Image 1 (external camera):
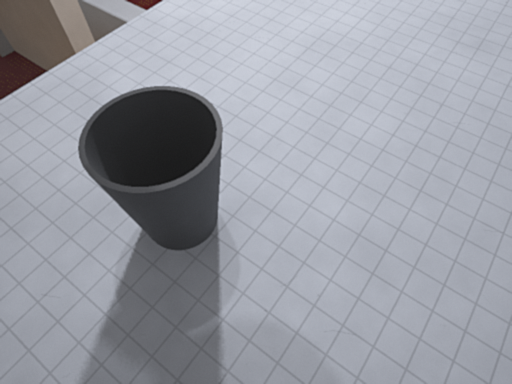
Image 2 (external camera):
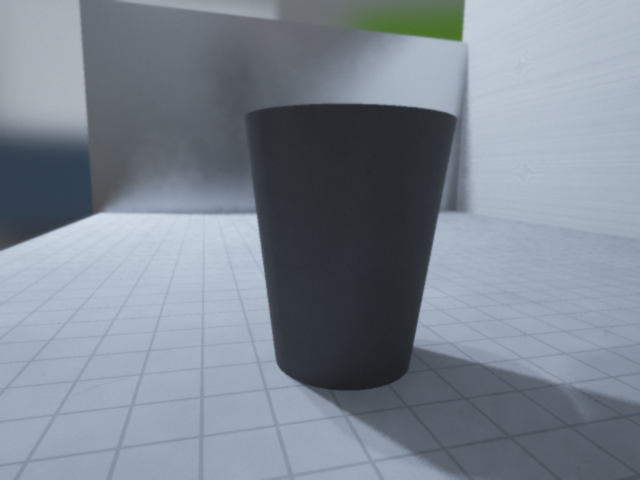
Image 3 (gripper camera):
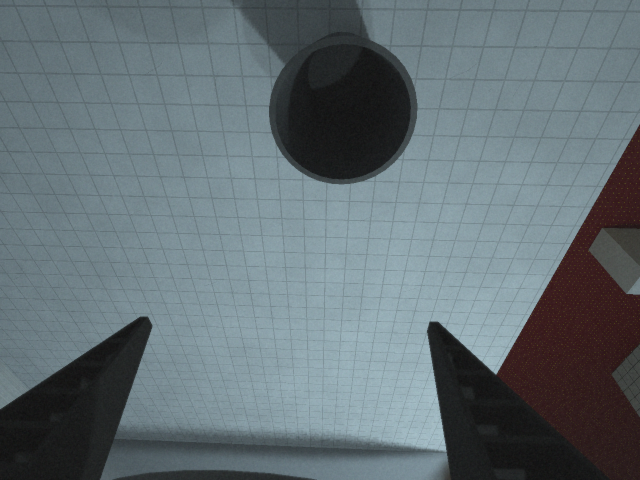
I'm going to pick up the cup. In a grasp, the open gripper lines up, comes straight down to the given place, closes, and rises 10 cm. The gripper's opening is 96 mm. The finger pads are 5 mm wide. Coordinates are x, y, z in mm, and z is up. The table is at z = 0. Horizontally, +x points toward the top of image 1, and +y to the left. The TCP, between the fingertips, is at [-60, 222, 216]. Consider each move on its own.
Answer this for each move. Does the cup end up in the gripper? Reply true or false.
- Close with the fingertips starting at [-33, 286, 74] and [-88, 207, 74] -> true
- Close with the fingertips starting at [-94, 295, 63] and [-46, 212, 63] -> true
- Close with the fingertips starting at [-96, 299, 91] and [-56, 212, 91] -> true
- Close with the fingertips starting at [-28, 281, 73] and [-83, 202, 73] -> true
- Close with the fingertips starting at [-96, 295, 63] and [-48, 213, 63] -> true
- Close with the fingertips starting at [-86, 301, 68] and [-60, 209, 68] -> true
